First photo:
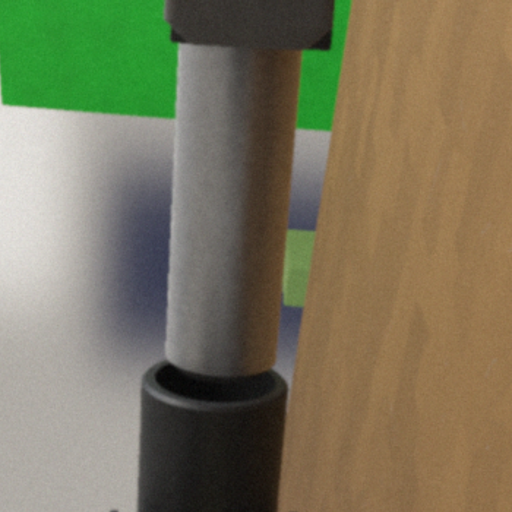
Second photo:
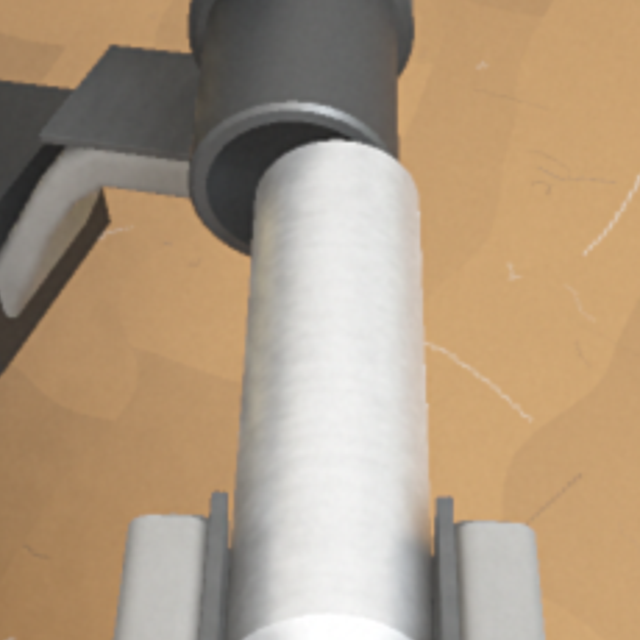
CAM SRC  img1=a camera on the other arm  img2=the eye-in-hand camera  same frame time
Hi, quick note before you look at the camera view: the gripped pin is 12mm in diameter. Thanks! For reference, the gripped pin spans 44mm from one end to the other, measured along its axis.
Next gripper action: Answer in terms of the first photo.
Shift the gripped pin 0.32 cm nearer to the camera. Then push it straight in.
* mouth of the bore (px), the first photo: [215, 378]
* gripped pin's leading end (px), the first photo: [220, 367]
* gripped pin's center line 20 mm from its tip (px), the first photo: [232, 184]
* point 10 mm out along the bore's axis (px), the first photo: [220, 288]
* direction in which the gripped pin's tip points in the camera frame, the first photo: [-0.05, 0.94, 0.34]
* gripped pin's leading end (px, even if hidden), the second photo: [337, 194]
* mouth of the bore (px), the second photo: [293, 190]
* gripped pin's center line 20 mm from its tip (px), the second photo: [333, 391]
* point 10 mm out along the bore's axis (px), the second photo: [289, 282]
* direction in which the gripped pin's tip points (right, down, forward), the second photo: [0.02, -0.64, 0.77]
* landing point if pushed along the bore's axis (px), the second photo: [337, 192]
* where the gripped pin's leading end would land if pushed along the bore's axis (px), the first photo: [220, 368]
